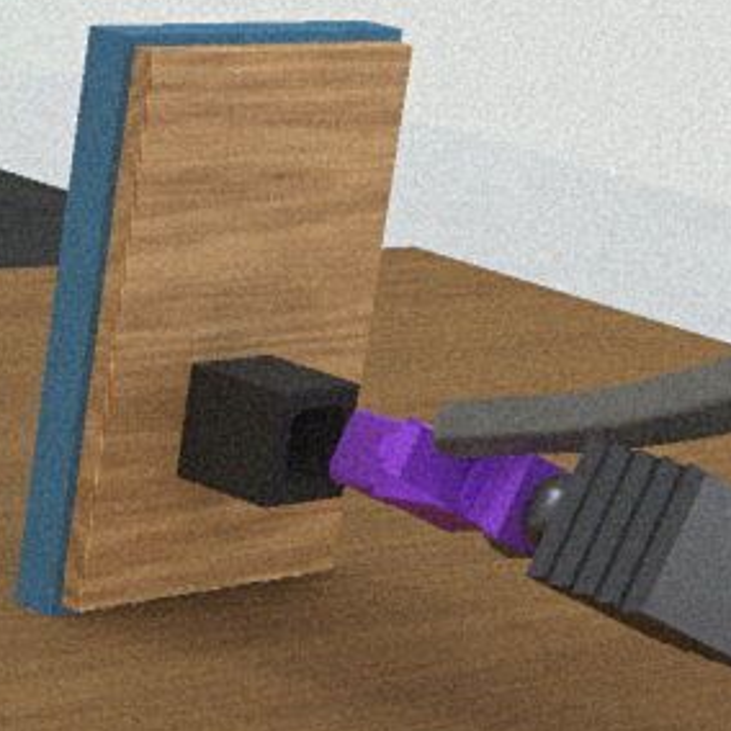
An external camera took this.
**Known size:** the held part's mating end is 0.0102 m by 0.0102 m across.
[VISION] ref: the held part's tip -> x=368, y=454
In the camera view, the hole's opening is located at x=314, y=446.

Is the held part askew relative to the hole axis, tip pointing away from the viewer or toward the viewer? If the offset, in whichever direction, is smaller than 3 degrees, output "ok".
Away

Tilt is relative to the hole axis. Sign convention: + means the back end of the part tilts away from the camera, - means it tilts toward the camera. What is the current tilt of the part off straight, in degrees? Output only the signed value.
-21

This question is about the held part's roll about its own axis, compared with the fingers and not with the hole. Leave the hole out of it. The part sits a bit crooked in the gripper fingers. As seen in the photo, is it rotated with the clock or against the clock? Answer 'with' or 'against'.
against

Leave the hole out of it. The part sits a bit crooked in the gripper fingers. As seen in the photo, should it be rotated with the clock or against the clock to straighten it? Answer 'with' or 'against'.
with

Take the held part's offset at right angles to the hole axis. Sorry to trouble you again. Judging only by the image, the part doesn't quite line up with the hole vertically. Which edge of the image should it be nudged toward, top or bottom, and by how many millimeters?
Bottom, 1.4 mm

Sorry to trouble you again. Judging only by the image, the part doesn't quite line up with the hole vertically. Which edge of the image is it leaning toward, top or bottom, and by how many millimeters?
Top, 1.4 mm

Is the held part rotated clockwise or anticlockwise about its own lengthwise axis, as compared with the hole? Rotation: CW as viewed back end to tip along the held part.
Clockwise

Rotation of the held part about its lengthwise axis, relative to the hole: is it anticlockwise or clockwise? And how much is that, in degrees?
Clockwise, 24 degrees

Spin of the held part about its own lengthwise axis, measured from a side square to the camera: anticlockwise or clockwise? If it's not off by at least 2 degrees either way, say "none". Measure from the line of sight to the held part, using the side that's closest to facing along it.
Clockwise

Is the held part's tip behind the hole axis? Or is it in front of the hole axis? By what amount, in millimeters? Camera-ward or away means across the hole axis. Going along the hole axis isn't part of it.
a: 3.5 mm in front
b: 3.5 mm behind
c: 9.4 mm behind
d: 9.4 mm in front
b

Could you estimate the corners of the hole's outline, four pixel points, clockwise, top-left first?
x=293, y=411, x=346, y=404, x=334, y=481, x=282, y=489

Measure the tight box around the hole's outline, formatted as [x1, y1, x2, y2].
[282, 404, 346, 489]

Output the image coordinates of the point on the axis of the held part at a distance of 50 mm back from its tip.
x=575, y=522

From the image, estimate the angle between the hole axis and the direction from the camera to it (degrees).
52 degrees

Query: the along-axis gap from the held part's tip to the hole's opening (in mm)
6.2 mm

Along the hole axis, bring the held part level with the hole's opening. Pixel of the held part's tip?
x=333, y=442
